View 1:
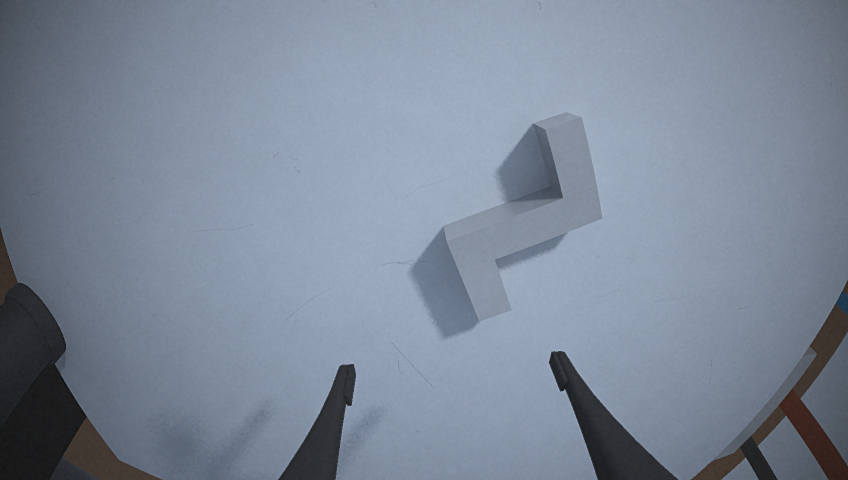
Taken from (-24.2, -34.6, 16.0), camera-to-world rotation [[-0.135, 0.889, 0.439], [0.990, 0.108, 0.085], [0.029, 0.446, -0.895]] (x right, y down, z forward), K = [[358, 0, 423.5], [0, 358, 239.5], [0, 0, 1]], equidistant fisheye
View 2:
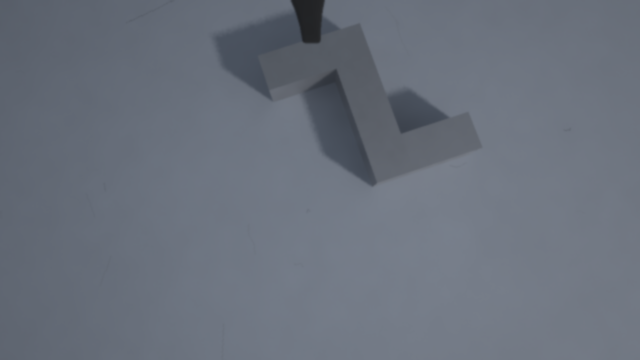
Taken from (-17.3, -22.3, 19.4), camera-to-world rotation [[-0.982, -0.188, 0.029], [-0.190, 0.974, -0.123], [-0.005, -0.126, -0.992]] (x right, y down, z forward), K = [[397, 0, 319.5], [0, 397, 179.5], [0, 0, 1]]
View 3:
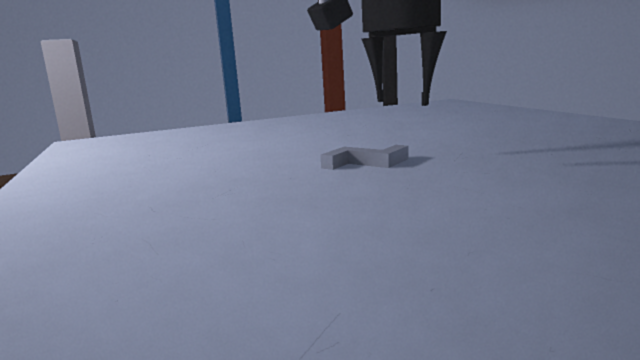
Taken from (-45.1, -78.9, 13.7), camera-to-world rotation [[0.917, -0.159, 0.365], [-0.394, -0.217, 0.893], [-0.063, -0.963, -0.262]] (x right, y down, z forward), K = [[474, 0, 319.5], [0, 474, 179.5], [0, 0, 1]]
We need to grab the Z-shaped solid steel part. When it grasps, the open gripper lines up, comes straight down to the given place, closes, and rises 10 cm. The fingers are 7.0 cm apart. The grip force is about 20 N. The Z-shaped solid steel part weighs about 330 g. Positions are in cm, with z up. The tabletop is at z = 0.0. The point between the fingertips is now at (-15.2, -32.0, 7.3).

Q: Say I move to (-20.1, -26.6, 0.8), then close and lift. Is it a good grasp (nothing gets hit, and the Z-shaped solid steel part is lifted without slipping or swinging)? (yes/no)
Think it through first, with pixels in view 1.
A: Open fingertips: (498, 193) and (628, 191)
Their height above the table: 0.8 cm
Way in: clear.
The fingers overlap it by 0.9 cm from their tips.
Width at the pads: 2.0 cm
Once gripped, the pads press on it about 20° from head-on.
Weight: about 330 g
Center of mass: (523, 221), 2.5 cm horizontally from the middle of where it's gripped
The pads can hold that.
Answer: yes

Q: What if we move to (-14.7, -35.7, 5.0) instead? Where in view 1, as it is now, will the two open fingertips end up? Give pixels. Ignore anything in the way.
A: (276, 324) and (443, 321)

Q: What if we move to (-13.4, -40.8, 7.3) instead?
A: (161, 360) and (304, 373)

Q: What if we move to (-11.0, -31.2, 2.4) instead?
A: (380, 356) and (510, 349)

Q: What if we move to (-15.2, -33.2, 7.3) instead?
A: (322, 364) and (520, 356)
